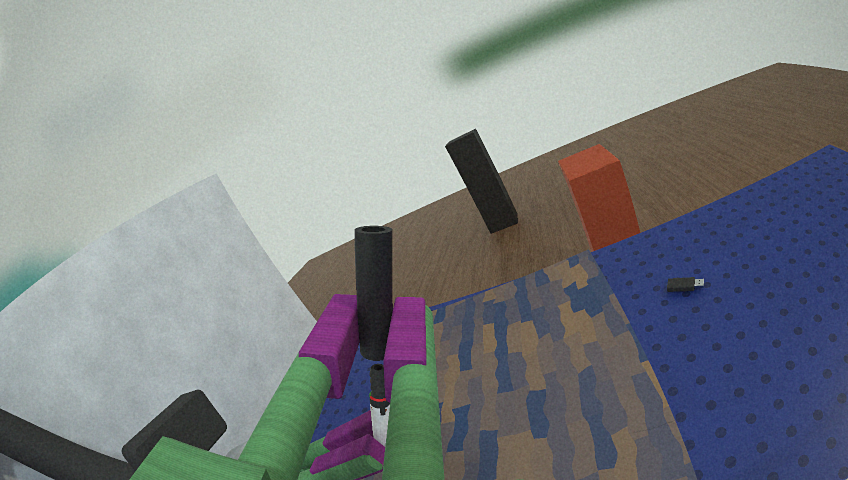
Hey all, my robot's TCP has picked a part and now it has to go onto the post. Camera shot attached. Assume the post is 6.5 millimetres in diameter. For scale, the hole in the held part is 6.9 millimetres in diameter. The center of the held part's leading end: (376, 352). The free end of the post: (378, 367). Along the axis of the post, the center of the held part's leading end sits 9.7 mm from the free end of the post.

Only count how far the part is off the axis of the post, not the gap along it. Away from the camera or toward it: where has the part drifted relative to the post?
Toward it
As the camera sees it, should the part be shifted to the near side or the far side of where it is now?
the far side
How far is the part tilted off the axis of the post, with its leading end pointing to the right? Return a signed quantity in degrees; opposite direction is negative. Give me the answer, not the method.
0
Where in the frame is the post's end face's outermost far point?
(377, 363)
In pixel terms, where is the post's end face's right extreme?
(385, 367)
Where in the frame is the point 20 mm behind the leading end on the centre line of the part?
(374, 295)
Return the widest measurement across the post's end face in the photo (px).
14
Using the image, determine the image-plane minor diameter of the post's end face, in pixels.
8
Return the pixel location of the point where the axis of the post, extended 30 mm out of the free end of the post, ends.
(374, 288)
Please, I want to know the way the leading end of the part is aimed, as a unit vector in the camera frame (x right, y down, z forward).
[-0.04, 0.97, 0.22]
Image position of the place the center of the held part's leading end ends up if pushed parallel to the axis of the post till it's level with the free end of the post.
(378, 375)
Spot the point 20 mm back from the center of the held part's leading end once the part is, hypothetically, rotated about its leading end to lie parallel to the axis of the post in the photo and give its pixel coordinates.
(374, 295)
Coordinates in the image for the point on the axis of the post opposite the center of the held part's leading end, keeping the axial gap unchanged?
(376, 344)
